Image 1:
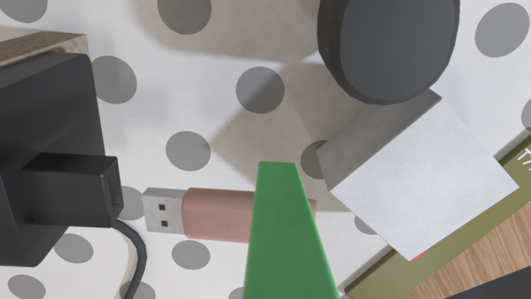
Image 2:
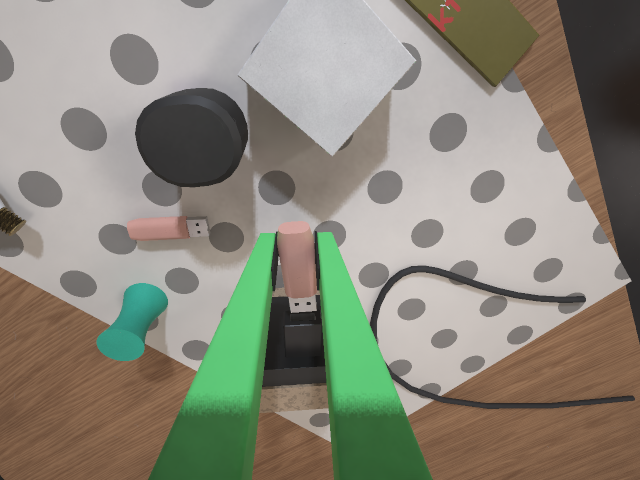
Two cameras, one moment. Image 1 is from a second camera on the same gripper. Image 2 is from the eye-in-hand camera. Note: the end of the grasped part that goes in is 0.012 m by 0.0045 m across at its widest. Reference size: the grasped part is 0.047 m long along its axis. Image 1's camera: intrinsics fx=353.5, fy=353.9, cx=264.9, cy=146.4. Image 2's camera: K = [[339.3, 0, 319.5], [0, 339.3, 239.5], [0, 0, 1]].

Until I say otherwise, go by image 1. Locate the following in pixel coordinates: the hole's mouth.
[114, 192]

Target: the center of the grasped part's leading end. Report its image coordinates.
[147, 209]

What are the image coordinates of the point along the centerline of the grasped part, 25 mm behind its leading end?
[234, 216]

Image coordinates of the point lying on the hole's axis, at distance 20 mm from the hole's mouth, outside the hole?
[182, 195]

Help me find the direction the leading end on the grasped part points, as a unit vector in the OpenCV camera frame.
[-0.99, -0.05, 0.14]

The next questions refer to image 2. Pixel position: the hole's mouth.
[302, 317]

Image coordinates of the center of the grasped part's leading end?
[303, 308]

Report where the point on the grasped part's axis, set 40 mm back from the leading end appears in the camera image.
[295, 240]

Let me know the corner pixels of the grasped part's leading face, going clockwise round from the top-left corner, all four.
[290, 305], [316, 303], [316, 311], [290, 313]

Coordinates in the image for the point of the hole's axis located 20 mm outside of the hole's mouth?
[302, 284]

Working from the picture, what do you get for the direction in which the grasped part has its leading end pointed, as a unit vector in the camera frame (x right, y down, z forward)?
[0.05, 0.78, 0.62]

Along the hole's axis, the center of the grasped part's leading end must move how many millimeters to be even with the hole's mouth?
11.8 mm

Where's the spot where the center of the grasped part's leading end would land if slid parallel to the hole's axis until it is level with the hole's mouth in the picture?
[303, 327]

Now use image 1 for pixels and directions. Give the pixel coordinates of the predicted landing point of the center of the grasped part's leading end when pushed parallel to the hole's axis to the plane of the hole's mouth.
[104, 207]

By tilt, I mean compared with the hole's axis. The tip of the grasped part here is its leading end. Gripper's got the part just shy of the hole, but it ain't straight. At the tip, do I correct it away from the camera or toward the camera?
Toward

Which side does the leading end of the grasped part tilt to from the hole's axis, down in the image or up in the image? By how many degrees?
up, 1°

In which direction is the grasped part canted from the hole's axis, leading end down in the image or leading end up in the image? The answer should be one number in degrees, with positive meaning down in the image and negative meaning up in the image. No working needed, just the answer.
-1

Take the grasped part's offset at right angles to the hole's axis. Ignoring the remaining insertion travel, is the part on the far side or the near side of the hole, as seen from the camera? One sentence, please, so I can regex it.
It is on the near side.

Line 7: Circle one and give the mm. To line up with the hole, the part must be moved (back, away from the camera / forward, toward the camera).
Back, away from the camera, 5.6 mm

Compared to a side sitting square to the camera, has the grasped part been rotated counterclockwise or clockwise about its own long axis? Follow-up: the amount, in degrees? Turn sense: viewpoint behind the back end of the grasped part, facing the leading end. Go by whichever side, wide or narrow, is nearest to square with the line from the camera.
counterclockwise, 35°

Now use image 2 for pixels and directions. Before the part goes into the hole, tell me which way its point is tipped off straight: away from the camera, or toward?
Away
